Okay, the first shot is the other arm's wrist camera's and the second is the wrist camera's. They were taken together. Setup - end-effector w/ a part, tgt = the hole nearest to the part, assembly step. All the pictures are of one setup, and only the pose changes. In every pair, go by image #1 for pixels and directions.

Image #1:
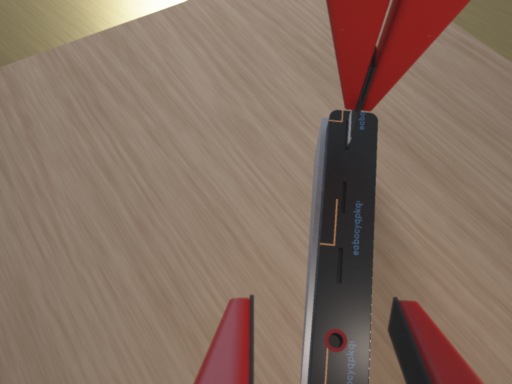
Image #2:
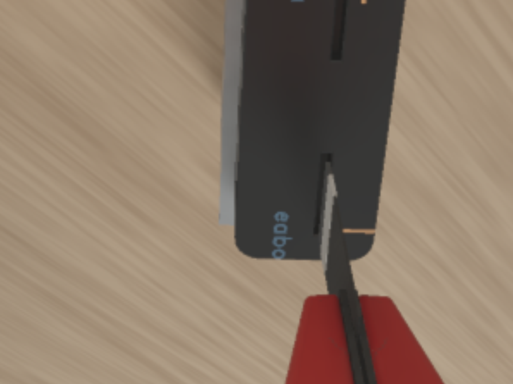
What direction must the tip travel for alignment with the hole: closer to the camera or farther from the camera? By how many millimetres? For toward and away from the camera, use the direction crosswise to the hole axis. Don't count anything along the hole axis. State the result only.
0 mm

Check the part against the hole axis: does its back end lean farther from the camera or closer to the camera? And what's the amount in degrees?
0°

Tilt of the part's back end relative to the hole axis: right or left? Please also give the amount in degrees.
0°

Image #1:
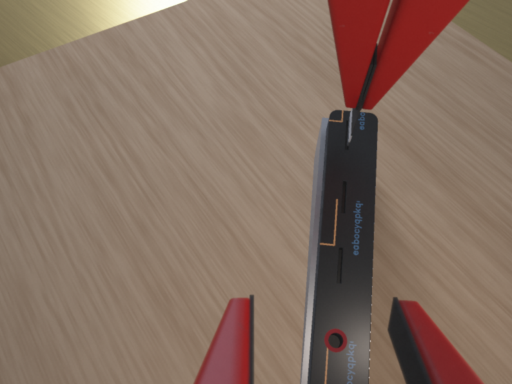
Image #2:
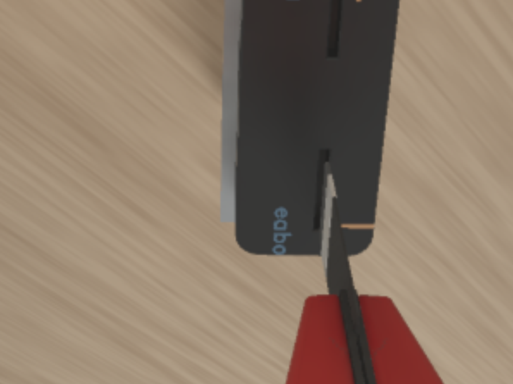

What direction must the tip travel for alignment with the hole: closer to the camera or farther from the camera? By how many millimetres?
0 mm

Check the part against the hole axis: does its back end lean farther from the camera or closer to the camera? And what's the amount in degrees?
0°

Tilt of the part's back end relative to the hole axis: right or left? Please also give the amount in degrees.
0°

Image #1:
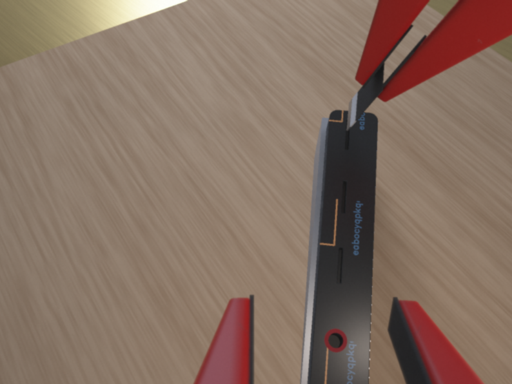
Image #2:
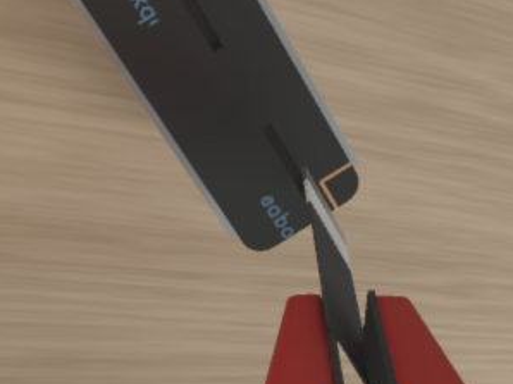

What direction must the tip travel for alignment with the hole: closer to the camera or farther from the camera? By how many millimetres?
closer, 4 mm

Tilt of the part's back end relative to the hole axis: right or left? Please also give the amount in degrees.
right, 13°
